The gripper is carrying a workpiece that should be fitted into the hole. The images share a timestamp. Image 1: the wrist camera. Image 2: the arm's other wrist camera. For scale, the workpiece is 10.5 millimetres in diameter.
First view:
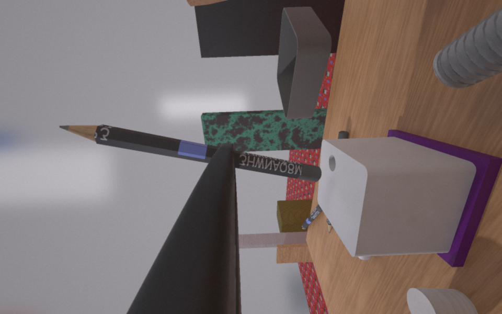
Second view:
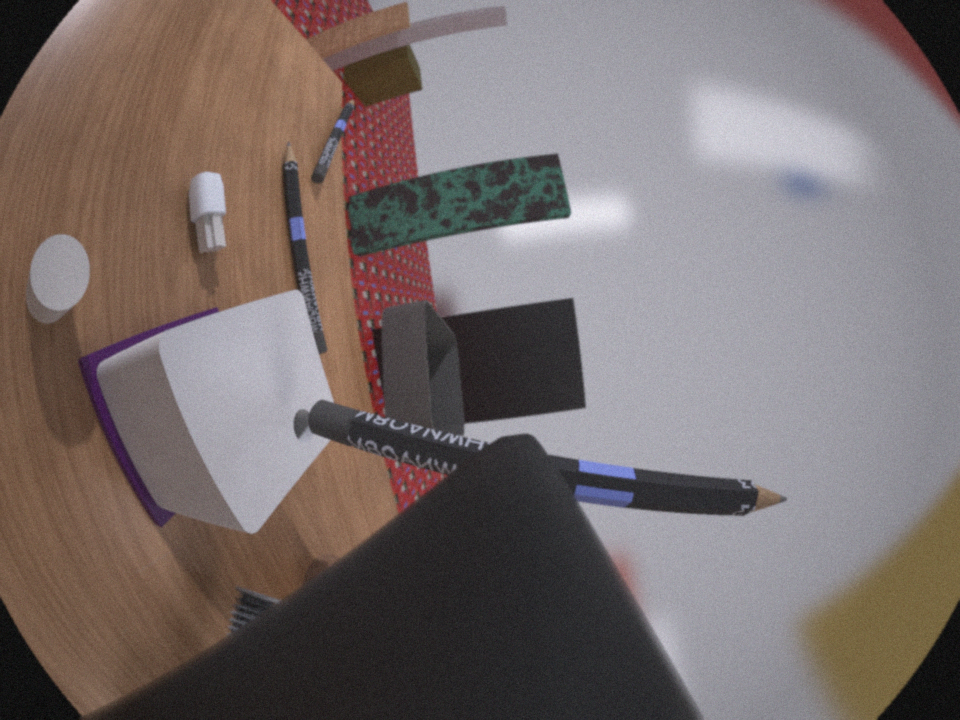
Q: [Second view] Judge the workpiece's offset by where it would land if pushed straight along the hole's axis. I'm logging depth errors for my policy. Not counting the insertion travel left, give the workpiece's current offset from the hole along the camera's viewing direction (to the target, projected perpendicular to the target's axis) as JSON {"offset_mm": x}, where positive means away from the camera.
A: {"offset_mm": -7.0}
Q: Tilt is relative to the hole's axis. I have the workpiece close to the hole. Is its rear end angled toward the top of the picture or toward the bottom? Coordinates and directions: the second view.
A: Bottom
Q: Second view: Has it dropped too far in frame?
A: No
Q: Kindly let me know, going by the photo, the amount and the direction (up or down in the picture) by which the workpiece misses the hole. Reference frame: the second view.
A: Up, 2.7 mm
